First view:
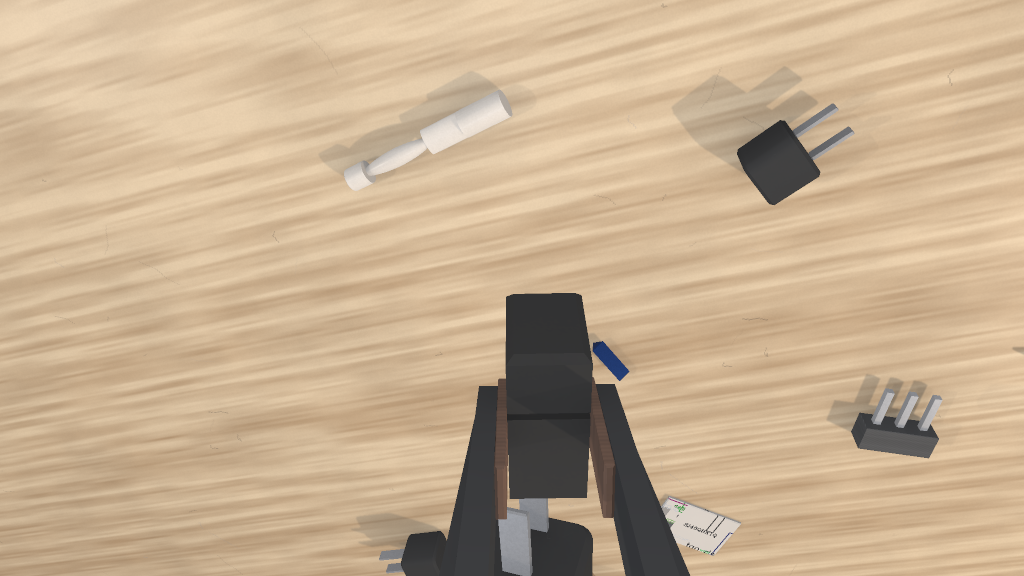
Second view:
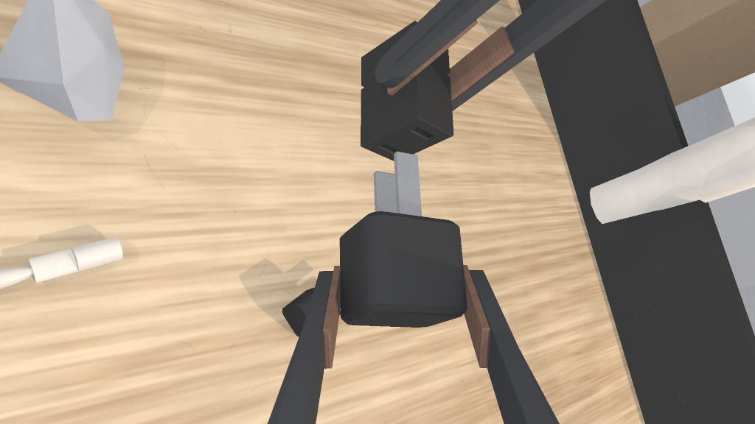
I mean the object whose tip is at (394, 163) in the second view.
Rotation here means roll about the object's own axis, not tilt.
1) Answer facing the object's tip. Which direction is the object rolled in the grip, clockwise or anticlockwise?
anticlockwise
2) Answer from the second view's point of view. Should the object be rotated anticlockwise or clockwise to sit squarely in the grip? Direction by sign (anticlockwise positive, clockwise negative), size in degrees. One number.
26
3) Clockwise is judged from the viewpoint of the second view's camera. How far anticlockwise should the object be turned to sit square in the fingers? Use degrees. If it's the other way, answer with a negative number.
26
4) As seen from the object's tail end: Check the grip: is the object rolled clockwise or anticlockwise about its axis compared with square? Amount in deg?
clockwise, 26 deg
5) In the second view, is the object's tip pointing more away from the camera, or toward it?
away
